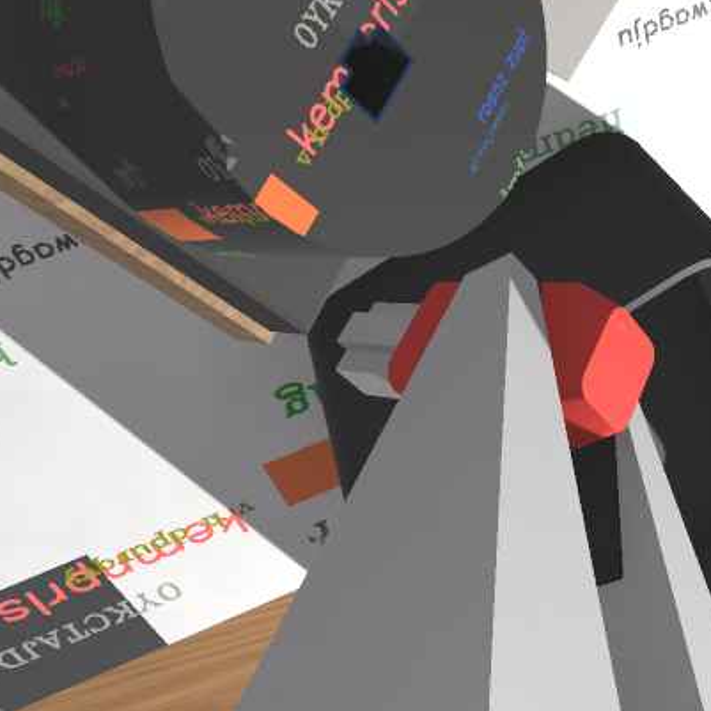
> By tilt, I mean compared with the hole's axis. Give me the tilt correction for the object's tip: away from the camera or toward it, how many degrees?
Away from the camera, 3°

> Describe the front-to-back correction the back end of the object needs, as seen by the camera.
Leaning toward the camera

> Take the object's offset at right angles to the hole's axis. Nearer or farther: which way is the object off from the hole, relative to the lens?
Nearer

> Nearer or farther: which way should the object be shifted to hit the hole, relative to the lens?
Farther

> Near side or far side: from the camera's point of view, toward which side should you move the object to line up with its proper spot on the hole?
Far side

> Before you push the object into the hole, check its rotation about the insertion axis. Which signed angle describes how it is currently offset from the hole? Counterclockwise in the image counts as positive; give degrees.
-5°

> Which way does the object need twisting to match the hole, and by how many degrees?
Counterclockwise, 5°

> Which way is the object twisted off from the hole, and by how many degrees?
Clockwise, 5°

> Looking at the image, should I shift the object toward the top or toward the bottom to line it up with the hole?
Shift it toward the top of the image.
